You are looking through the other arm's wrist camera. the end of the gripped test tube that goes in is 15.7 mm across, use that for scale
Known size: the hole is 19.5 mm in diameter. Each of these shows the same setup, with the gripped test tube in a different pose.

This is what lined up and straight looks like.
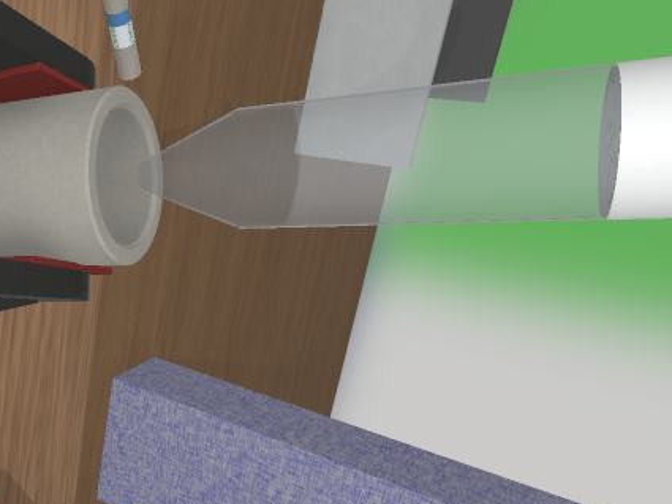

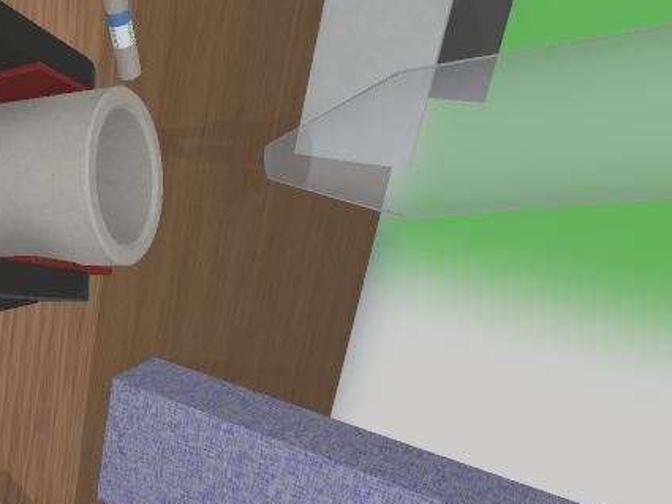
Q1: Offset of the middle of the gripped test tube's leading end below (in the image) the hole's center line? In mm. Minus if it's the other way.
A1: -0.6
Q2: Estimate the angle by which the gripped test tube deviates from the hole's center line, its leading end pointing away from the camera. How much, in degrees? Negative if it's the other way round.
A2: -2
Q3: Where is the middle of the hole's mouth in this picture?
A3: (129, 177)

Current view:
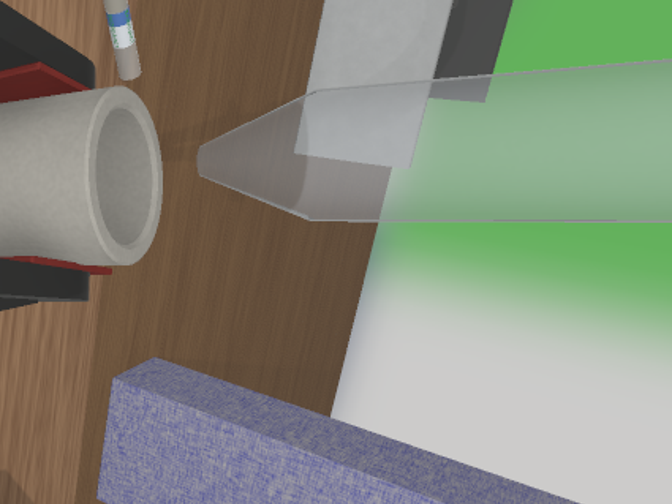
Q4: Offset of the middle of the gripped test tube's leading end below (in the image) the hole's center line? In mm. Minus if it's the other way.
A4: -1.4
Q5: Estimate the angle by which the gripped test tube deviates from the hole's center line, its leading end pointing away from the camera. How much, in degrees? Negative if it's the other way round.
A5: -2
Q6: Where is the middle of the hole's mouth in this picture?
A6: (129, 177)

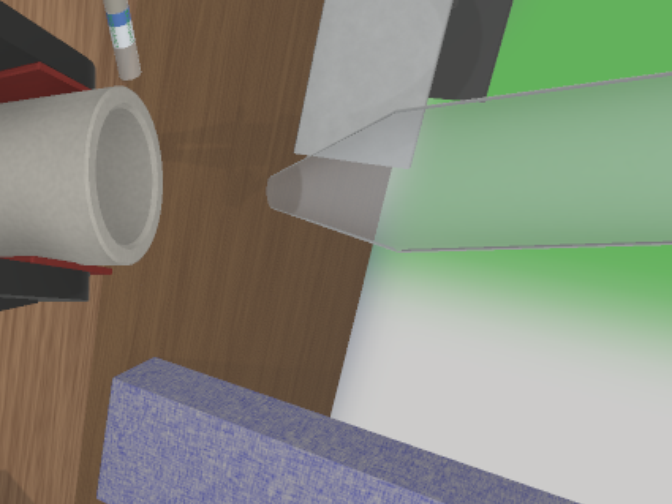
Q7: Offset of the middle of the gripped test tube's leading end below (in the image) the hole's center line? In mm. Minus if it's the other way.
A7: 3.2
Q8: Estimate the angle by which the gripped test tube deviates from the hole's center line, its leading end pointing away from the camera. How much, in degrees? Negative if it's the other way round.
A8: 4
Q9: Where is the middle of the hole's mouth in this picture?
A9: (129, 177)

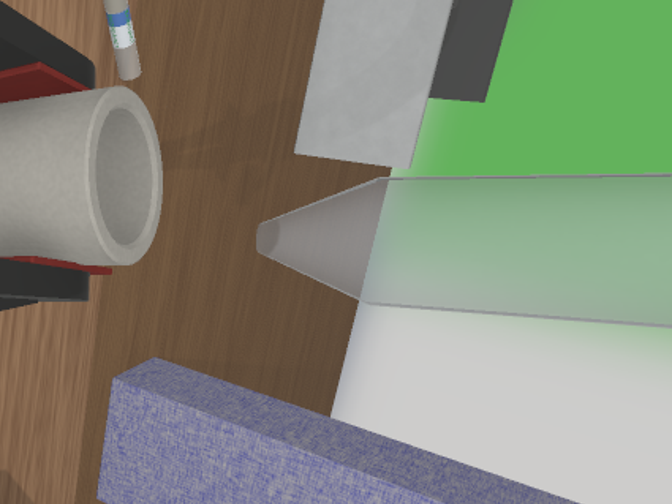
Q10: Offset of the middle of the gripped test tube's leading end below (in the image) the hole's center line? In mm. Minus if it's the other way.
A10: 9.2
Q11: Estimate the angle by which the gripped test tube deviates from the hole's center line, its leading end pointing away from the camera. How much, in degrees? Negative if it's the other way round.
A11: 1
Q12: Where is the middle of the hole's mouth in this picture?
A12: (129, 177)

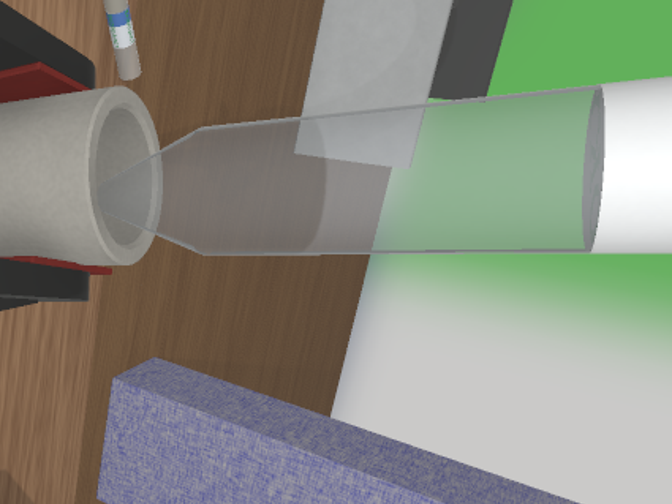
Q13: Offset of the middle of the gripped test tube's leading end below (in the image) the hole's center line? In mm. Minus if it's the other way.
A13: 2.6
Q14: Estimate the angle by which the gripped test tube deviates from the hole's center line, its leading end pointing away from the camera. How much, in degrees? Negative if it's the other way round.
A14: 0
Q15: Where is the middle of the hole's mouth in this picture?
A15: (129, 177)

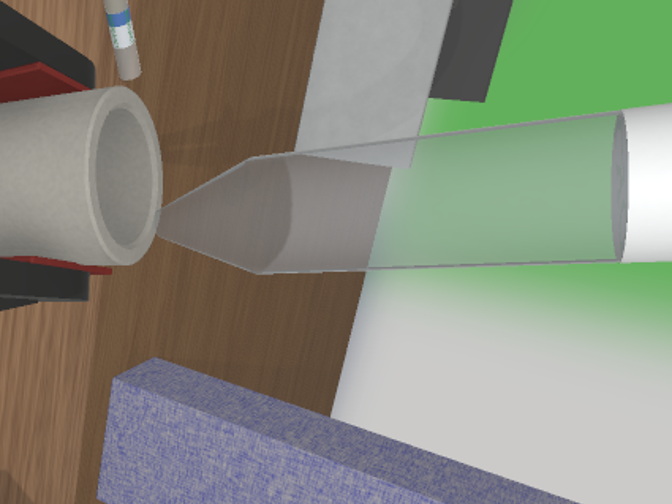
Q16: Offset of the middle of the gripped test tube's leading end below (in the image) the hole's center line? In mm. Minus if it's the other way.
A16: 6.9
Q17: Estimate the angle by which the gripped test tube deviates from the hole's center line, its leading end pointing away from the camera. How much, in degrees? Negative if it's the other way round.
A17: 2
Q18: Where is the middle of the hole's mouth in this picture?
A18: (129, 177)

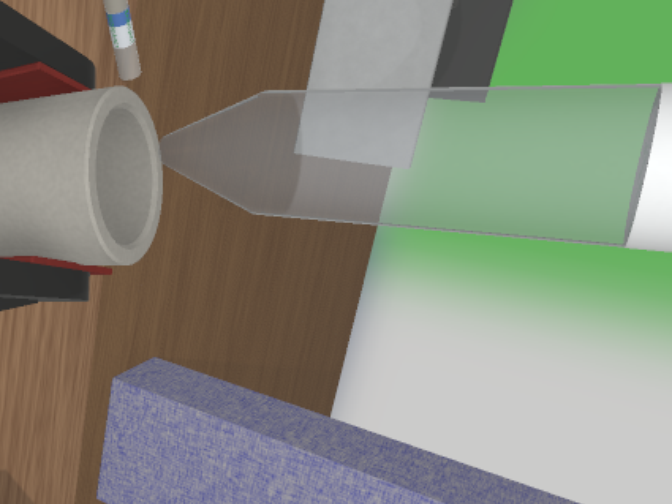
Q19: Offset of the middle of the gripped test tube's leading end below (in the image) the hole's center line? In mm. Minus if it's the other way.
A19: -3.4
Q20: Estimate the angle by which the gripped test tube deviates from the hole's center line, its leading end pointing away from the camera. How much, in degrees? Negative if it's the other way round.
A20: 6
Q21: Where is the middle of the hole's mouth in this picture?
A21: (129, 177)
